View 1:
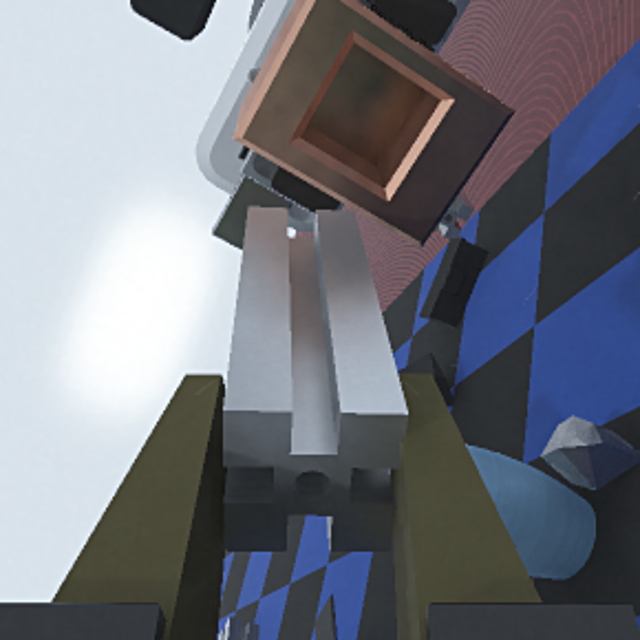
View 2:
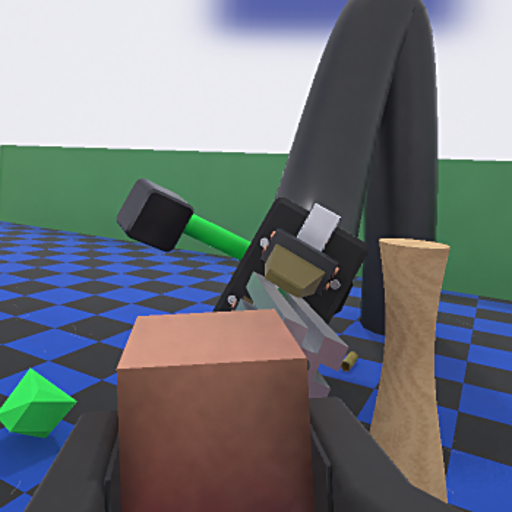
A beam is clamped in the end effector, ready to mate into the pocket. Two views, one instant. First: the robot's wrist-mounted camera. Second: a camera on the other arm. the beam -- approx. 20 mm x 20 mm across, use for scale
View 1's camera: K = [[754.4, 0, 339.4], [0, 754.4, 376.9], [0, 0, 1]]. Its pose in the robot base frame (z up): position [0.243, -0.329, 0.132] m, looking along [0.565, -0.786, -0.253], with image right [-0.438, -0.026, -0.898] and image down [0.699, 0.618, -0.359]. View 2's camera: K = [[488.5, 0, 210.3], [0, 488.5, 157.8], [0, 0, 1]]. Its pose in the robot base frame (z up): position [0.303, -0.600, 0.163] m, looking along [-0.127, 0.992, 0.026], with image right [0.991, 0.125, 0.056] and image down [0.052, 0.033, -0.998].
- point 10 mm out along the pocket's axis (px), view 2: [206, 383]
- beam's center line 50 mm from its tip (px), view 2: [272, 316]
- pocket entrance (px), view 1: [371, 120]
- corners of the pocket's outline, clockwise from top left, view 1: [354, 43], [443, 102], [386, 191], [300, 139]
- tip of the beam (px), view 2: [302, 365]

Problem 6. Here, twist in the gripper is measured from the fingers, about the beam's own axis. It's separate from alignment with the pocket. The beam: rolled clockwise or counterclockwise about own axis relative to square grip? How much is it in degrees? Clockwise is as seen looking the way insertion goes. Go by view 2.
clockwise, 4°

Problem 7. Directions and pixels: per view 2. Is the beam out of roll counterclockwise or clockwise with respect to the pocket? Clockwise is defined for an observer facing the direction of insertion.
counterclockwise
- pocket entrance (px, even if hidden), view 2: [208, 400]
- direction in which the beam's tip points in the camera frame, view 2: [0.04, -0.05, -1.00]
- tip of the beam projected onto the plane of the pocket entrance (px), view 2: [316, 389]
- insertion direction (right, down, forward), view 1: [-0.07, -0.50, 0.86]
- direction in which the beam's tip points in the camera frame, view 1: [-0.07, -0.50, 0.86]
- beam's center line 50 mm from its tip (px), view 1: [306, 392]

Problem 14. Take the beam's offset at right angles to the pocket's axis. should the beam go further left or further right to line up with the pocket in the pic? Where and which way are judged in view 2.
further left

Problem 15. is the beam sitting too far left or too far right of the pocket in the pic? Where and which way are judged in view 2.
too far right
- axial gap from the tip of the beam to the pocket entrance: 0.016 m
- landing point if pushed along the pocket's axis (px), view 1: [297, 231]
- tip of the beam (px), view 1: [299, 258]
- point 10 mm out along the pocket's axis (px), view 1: [376, 132]

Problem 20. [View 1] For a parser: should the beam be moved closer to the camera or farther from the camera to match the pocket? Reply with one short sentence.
It should be moved closer to the camera.

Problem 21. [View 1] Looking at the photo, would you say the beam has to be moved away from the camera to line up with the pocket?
No
